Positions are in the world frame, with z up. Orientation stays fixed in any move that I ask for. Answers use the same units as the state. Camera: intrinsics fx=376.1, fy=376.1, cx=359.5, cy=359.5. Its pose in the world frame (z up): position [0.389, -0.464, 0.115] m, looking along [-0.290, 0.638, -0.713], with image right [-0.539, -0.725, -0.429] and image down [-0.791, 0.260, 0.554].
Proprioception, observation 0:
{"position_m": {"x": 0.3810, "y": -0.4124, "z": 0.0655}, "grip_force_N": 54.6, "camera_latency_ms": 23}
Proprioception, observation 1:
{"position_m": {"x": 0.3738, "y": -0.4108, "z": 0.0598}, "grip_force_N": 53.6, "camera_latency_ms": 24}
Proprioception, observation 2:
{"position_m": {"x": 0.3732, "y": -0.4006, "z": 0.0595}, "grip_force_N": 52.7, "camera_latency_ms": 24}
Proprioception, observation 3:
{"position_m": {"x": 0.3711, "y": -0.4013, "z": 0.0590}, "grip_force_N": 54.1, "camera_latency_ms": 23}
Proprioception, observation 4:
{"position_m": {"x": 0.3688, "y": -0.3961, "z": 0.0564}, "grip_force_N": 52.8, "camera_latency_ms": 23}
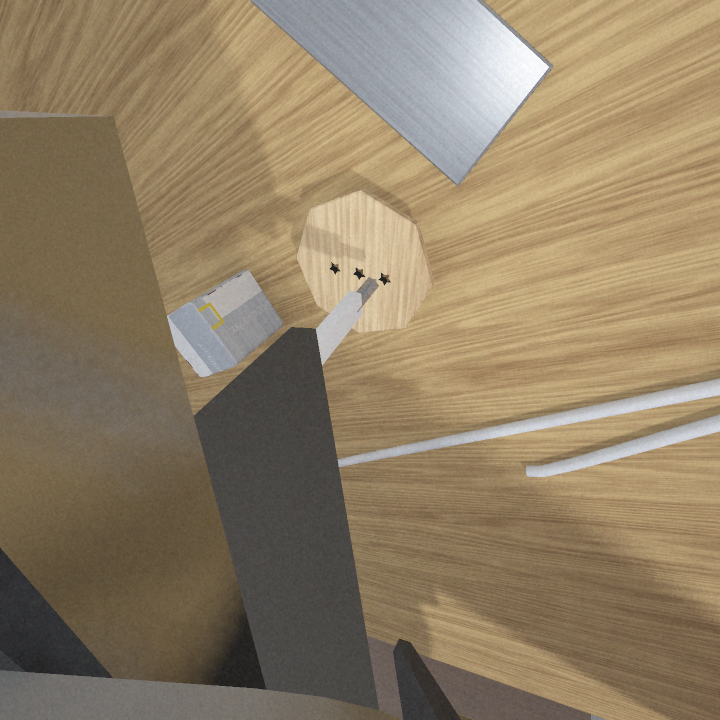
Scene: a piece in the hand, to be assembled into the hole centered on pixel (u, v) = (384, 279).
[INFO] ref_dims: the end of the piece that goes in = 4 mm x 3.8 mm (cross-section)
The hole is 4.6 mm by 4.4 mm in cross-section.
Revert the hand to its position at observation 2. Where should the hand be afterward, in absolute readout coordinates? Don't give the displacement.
{"x": 0.3732, "y": -0.4006, "z": 0.0595}
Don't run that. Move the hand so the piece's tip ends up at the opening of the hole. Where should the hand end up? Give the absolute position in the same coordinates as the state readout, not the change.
{"x": 0.3662, "y": -0.3938, "z": 0.0462}
